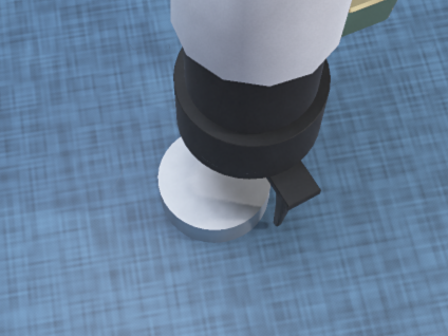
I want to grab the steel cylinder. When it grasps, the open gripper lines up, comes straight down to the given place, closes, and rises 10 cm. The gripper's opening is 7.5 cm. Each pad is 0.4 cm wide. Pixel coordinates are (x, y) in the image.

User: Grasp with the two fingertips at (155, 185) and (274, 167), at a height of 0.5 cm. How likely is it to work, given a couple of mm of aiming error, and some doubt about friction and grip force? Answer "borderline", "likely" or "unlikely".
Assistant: likely
